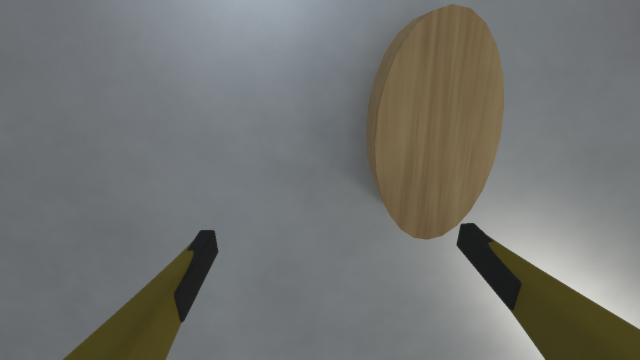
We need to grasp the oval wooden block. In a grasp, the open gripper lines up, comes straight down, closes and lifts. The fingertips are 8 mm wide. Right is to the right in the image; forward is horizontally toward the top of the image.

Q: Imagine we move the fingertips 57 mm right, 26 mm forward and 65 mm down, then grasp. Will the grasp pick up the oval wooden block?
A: Yes.

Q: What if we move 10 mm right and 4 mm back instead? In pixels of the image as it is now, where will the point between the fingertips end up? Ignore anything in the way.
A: [364, 245]

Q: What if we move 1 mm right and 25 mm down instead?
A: [335, 207]
